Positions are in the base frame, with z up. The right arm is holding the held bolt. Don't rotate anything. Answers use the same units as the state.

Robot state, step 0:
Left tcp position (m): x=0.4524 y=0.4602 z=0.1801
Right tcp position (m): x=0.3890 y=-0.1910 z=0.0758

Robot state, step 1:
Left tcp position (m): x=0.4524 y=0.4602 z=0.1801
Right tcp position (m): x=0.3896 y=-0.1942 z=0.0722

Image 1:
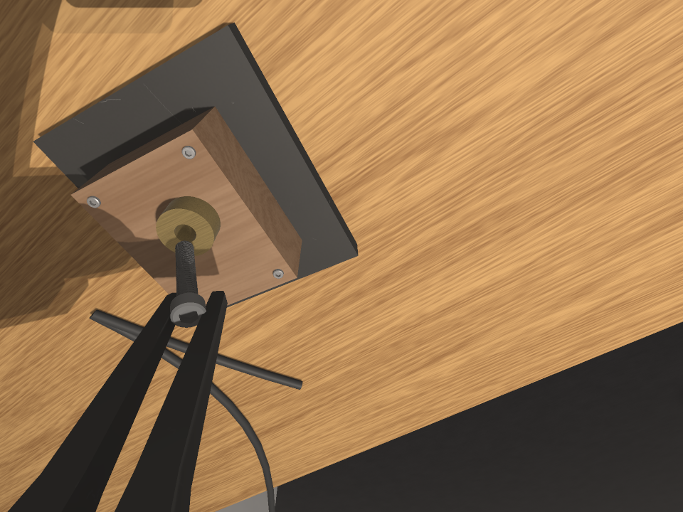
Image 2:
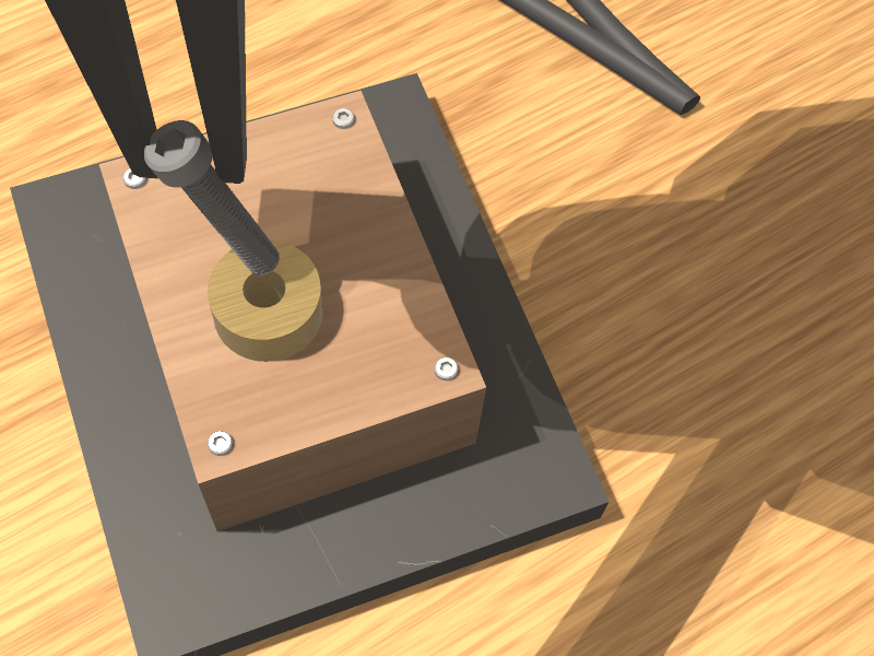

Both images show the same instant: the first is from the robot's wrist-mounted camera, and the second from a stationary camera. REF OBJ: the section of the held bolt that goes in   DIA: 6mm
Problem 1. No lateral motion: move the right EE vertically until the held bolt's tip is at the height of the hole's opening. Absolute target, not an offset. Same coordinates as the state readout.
x=0.3896 y=-0.1942 z=0.0684

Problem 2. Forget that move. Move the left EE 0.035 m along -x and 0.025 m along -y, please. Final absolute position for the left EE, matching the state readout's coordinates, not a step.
x=0.4174 y=0.4352 z=0.1801
